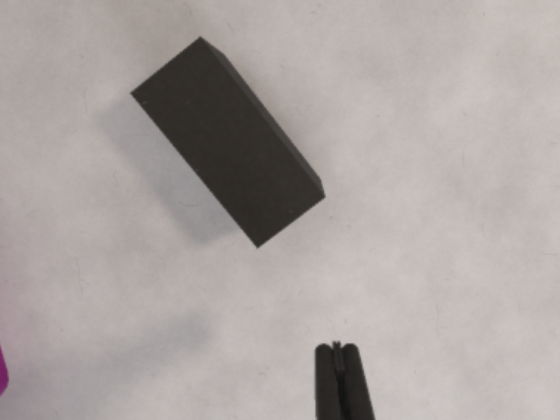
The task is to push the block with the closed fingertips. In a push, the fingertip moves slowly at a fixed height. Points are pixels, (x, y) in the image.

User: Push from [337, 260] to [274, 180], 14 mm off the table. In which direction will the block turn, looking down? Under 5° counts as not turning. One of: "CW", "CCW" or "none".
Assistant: none

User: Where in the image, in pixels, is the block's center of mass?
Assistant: [239, 142]
